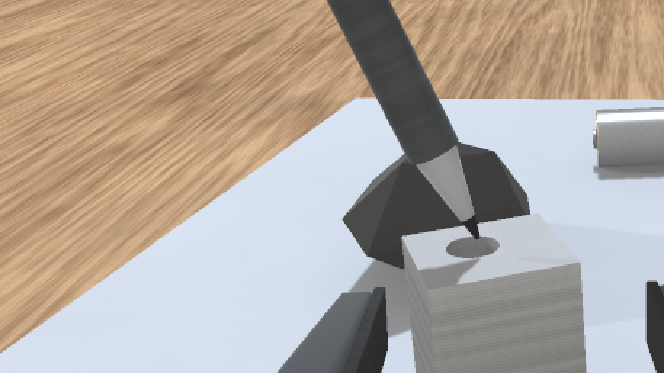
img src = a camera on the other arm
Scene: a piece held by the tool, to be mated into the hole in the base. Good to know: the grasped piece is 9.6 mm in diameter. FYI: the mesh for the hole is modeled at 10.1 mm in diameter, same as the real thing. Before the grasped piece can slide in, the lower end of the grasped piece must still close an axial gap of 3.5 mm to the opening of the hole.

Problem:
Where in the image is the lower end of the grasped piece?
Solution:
(478, 238)

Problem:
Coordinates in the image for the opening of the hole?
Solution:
(472, 246)

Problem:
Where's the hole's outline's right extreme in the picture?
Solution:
(499, 244)

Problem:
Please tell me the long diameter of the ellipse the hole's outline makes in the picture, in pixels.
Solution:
54

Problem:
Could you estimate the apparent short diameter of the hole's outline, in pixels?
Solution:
21

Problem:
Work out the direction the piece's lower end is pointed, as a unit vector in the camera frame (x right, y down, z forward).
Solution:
[0.42, 0.87, 0.25]

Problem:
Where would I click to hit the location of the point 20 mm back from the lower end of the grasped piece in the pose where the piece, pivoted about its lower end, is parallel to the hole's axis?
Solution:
(469, 133)

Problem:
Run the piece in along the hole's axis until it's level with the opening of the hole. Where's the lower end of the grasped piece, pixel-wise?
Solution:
(479, 255)

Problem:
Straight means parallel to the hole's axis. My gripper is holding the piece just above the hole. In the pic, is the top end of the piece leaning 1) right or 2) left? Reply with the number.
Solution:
2

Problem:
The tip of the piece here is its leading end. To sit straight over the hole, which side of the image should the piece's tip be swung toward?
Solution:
Left

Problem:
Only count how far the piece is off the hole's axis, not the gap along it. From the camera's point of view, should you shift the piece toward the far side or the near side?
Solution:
The far side

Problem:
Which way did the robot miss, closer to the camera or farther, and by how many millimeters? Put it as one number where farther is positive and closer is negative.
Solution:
-4.4 mm

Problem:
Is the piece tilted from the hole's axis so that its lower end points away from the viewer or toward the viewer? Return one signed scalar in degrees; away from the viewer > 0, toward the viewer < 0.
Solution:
-2.2

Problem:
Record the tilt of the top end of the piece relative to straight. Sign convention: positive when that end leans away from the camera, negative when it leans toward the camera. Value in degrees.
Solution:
2.2°
